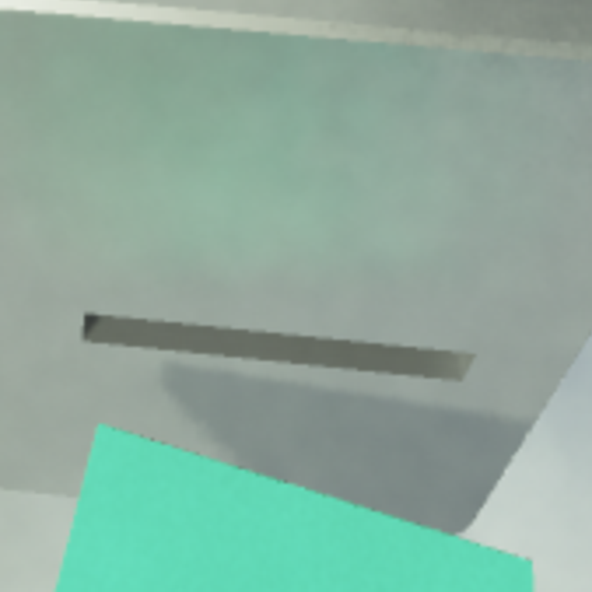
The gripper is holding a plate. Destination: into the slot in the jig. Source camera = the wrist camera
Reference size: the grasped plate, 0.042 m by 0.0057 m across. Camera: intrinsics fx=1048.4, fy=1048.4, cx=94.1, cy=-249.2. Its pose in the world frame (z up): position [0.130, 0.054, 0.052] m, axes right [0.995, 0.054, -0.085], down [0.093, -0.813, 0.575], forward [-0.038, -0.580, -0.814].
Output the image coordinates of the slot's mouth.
(274, 347)

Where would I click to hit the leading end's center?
(302, 499)

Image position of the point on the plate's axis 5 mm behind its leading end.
(295, 557)

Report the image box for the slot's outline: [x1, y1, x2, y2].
[82, 313, 476, 381]

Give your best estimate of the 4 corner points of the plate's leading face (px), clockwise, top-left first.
(98, 421), (532, 559), (518, 581), (98, 446)

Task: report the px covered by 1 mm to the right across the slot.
9.1

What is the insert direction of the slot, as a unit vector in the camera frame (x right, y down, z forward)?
[0.08, -0.57, 0.81]

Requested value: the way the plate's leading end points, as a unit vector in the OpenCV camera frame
[0.28, -0.55, 0.79]

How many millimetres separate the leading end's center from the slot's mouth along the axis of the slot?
14.7 mm

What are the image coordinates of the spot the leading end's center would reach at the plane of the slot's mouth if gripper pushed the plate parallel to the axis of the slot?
(292, 345)

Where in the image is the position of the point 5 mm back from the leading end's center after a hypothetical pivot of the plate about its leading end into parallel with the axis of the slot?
(306, 560)

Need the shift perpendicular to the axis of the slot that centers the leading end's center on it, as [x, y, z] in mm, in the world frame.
[-1.8, -0.8, 0.0]

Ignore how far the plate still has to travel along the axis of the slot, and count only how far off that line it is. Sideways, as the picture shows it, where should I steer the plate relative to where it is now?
Further left

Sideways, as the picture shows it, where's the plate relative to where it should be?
Too far right

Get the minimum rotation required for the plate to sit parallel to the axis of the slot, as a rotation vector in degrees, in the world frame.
[0, 11, 0]

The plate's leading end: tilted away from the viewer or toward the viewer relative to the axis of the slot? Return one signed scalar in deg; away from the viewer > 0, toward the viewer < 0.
2

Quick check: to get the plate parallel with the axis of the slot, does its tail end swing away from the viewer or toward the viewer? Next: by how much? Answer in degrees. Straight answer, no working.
Away, 2°

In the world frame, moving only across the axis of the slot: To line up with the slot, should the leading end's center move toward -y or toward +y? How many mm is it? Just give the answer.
-y, 0.8 mm

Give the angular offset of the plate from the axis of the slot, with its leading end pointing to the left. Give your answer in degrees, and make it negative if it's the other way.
-11

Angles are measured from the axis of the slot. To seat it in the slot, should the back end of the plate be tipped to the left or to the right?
right

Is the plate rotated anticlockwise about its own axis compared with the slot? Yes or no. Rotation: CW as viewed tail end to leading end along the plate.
Yes
